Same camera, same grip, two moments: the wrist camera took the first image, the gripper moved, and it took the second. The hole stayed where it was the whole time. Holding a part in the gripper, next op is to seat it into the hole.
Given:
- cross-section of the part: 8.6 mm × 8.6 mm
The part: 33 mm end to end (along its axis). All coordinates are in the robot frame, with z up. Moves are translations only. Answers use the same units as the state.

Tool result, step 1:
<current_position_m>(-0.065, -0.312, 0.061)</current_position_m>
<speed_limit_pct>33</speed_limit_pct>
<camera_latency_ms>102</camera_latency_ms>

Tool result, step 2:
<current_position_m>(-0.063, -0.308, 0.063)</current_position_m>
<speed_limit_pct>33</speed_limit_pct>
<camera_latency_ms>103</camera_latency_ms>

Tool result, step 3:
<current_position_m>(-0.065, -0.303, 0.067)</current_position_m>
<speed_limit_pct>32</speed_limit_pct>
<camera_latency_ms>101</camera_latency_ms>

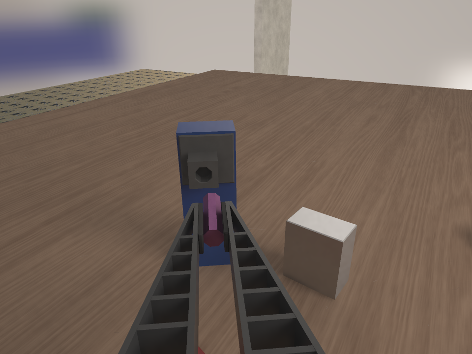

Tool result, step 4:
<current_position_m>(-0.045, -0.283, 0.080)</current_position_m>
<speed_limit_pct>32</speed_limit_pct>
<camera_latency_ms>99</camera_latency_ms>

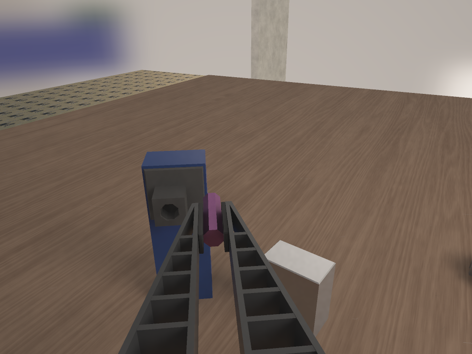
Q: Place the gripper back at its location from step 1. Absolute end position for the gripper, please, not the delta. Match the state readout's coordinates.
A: (-0.065, -0.312, 0.061)
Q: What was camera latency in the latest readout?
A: 99 ms
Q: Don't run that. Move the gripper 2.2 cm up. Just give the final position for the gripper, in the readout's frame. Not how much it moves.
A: (-0.045, -0.283, 0.102)
